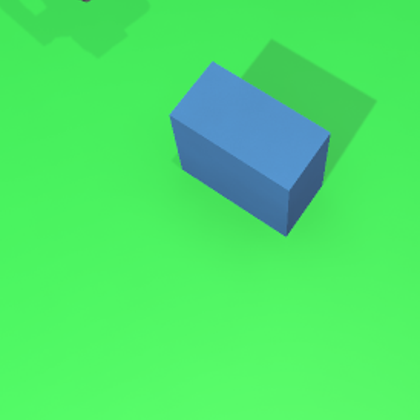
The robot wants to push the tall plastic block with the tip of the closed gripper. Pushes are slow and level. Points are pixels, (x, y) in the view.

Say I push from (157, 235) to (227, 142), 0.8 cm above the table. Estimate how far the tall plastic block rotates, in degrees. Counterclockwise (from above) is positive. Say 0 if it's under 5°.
-57
